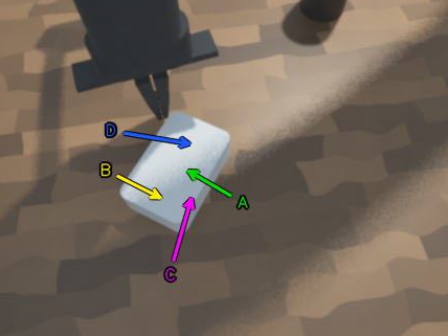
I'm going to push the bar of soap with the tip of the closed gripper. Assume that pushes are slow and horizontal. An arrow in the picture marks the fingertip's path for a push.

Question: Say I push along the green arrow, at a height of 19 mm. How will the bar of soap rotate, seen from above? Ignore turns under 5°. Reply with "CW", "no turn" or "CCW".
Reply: no turn
